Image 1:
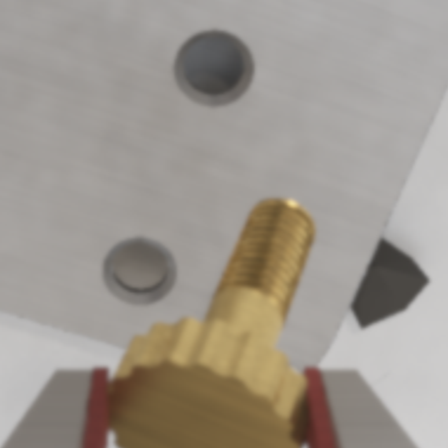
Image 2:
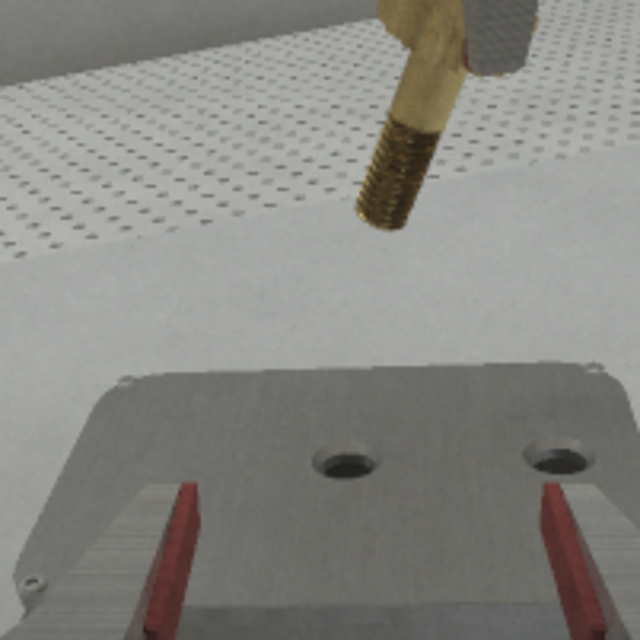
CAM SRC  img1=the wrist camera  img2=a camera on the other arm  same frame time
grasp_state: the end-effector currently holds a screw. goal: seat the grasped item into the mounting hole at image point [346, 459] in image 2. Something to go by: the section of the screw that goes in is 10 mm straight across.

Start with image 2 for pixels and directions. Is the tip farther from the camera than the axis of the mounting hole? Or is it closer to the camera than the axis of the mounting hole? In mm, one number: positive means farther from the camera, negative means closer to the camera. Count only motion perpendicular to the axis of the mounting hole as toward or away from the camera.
11.3
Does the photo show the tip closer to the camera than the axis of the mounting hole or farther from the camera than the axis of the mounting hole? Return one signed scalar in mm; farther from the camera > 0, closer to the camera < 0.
11.3
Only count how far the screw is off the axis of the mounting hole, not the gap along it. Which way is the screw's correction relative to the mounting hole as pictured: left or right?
Left
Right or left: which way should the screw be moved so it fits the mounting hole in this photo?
left
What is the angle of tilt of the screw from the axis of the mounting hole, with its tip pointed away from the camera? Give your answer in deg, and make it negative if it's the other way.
13.1
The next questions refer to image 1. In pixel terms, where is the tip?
(282, 224)
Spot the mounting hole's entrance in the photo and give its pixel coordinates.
(214, 68)
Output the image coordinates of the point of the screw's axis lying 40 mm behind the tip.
(198, 434)
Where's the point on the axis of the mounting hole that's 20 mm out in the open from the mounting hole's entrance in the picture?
(217, 101)
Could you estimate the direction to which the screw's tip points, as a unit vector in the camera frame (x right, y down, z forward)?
[0.30, -0.72, 0.63]
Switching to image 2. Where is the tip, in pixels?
(379, 215)
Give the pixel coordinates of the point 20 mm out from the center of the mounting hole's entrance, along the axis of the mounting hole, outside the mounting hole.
(340, 365)
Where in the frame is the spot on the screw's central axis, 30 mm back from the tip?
(442, 54)
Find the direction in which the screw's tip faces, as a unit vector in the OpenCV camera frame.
[-0.31, 0.64, 0.71]
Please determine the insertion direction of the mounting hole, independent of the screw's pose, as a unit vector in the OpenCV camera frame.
[0.06, 0.81, 0.58]
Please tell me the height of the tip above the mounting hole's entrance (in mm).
42.9 mm
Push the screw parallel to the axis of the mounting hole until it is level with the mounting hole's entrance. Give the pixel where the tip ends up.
(388, 427)
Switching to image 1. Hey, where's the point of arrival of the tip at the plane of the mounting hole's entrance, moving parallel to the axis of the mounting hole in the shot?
(263, 131)
